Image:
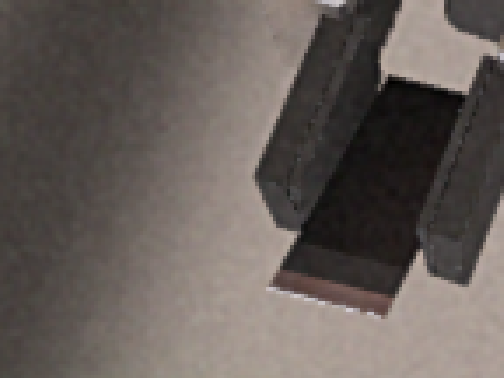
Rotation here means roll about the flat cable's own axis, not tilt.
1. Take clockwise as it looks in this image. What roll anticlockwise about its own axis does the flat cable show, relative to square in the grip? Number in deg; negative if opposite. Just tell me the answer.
5
